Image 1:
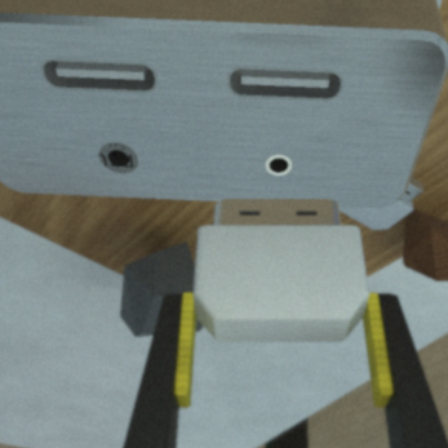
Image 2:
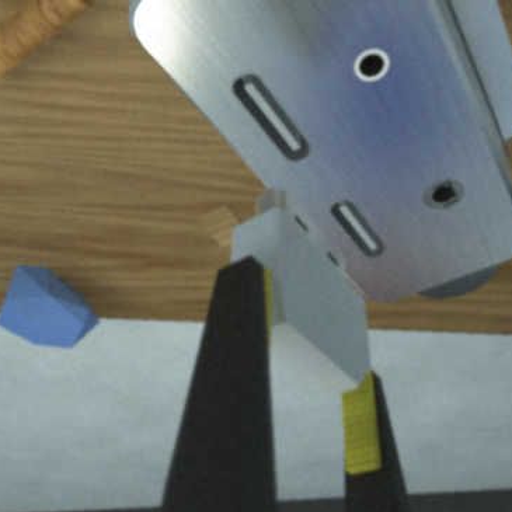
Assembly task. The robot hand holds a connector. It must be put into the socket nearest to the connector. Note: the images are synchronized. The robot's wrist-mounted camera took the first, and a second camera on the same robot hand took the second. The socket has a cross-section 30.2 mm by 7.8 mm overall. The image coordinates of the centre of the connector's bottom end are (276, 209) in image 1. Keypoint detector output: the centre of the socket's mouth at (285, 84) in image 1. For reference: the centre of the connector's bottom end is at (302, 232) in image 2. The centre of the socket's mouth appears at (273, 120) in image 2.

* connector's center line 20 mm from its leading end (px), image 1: (279, 275)
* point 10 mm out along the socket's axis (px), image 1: (284, 106)
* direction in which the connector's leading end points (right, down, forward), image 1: [0.00, -0.84, 0.55]
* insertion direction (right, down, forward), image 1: [0.04, -0.84, 0.55]
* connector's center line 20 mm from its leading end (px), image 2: (304, 303)
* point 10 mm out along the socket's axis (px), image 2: (274, 146)
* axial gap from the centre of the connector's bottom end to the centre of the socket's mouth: 41 mm
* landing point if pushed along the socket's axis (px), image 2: (295, 113)
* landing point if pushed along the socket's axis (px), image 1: (279, 103)

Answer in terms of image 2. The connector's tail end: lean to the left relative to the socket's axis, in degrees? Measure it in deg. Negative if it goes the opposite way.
1.2

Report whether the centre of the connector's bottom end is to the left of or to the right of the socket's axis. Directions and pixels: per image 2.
right

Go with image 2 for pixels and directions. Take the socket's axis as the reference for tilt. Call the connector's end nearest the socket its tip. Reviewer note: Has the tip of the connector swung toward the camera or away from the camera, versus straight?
The tip has swung 1.9° away from the camera.

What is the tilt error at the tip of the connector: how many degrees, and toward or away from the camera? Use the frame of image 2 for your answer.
1.9° away from the camera

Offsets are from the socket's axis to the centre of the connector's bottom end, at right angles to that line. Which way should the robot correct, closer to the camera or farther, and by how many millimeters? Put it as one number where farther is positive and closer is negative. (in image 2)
+2 mm

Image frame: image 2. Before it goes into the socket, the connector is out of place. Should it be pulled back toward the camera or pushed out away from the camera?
Pushed out
